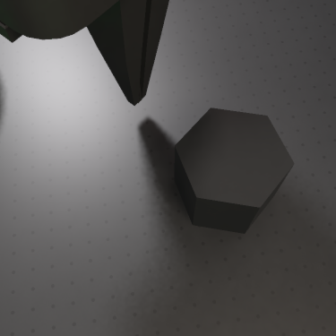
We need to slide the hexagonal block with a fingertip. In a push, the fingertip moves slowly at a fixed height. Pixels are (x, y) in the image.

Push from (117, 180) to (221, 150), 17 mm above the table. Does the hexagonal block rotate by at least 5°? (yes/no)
yes

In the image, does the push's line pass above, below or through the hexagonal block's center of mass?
Above it

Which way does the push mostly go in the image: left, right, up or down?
right
